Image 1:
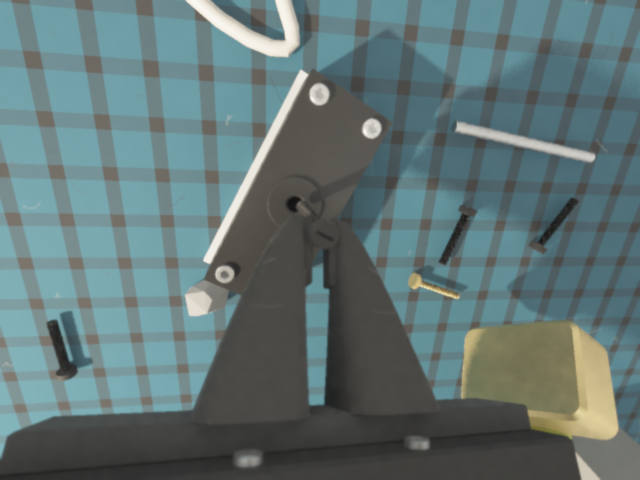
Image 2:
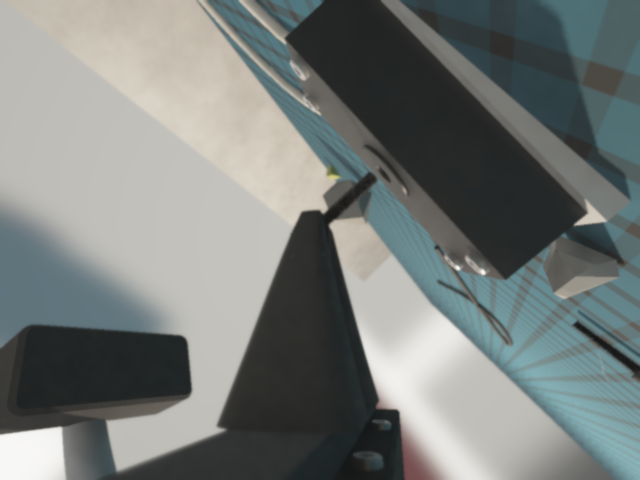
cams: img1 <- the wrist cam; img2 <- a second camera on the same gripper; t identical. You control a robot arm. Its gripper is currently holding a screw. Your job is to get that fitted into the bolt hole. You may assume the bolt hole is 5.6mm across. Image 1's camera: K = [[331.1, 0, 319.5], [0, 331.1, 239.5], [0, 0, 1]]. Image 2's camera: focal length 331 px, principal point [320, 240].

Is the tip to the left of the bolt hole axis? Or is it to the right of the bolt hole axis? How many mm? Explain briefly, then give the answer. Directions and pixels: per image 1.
Tip at [302, 206], bolt hole at [295, 204]
Gap along the axis ≈ 2.9 mm
Pushed straight in, it lands at [301, 204]
Its miss has a component of 5.8 px right
Scale that way ≈ 2.96 px/mm
Offset = 5.8 / 2.96 = 2.0 mm
=> right, 2.0 mm

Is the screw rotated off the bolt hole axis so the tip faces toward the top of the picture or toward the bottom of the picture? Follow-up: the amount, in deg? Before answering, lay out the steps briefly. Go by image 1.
Tip at [302, 206]
20 mm back along its center line: [317, 225]
If it were straight, that would be at [310, 219]
The difference has a component of 6.8 px toward the bottom of the picture
At about 3.56 px/mm, that's 6.8 / 3.56 = 1.9 mm
Its back end leans asin(1.9 / 20) = 5° that way, so its tip points toward the top of the picture
=> up, 5°

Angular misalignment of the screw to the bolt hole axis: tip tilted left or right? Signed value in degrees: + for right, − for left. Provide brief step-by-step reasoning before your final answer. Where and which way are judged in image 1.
Tip at [302, 206]
20 mm back along its center line: [317, 225]
If it were straight, that would be at [310, 219]
The difference has a component of 6.4 px right
At about 3.61 px/mm, that's 6.4 / 3.61 = 1.8 mm
Its back end leans asin(1.8 / 20) = 5° that way, so its tip points left
=> -5
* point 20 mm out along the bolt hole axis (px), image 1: [302, 217]
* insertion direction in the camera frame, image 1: [-0.17, -0.28, 0.95]
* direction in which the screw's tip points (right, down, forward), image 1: [-0.26, -0.37, 0.90]
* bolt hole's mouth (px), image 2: [383, 173]
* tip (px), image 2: [373, 176]
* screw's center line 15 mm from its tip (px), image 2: [333, 212]
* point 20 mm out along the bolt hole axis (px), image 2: [329, 220]
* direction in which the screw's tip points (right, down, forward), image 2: [0.74, -0.67, 0.06]
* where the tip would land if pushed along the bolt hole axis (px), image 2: [381, 169]

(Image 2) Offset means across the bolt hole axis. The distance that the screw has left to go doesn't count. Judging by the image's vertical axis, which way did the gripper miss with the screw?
Up

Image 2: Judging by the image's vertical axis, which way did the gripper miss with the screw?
Up
